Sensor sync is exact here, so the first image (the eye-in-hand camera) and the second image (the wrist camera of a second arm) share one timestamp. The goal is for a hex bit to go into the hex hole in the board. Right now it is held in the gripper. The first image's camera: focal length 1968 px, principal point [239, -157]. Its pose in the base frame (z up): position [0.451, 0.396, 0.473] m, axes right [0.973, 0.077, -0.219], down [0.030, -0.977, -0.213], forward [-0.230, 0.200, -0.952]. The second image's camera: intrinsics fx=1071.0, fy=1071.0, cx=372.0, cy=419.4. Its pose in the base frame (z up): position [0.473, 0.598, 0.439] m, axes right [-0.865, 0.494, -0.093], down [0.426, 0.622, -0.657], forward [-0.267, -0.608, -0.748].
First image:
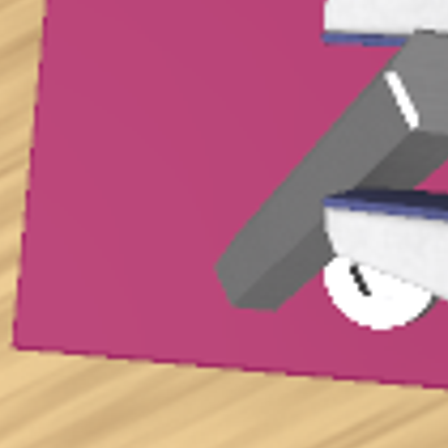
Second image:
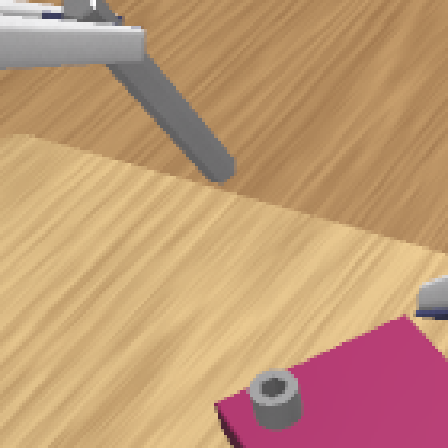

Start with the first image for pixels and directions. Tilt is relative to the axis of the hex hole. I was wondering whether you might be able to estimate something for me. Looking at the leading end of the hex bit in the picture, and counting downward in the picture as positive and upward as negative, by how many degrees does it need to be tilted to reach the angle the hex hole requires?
-11°

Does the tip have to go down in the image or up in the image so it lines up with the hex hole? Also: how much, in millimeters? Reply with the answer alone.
0.5 mm up

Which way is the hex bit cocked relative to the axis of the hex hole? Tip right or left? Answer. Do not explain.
Left

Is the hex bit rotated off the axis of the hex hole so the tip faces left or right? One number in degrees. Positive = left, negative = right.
23
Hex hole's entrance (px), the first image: [380, 270]
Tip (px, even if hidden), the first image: [254, 273]
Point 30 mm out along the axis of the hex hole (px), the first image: [340, 269]
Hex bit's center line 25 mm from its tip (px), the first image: [317, 210]
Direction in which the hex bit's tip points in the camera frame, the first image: [-0.19, 0.40, 0.90]
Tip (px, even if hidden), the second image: [222, 170]
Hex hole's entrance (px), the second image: [273, 387]
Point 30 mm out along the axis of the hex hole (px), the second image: [254, 309]
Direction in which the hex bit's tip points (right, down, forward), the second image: [0.30, 0.29, 0.91]
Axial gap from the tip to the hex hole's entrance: 73.5 mm
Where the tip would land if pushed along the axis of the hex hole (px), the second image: [273, 385]
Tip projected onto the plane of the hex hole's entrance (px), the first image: [377, 274]
